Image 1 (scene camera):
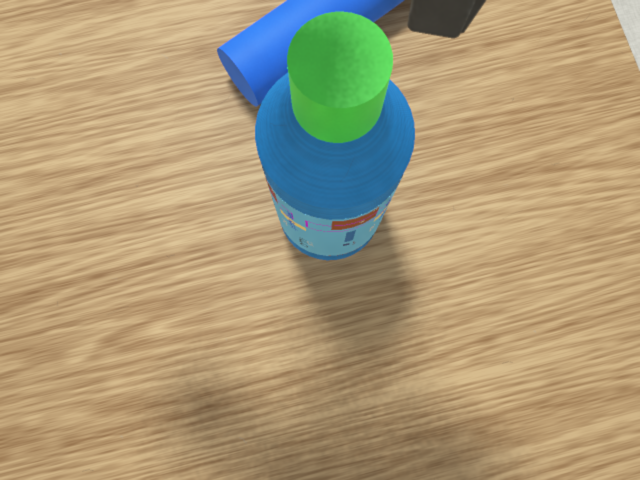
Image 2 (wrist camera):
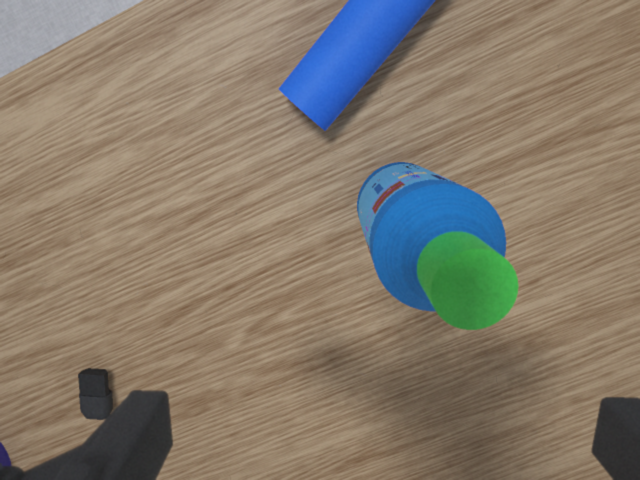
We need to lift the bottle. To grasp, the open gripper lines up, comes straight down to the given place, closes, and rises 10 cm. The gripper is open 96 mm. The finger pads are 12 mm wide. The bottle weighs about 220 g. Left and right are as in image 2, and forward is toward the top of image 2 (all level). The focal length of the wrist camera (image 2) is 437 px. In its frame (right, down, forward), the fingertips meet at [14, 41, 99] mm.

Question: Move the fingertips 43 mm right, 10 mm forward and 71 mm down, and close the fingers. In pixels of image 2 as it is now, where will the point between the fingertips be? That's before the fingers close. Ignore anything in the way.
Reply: [474, 276]

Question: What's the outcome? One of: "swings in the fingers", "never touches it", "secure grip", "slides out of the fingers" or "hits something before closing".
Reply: secure grip
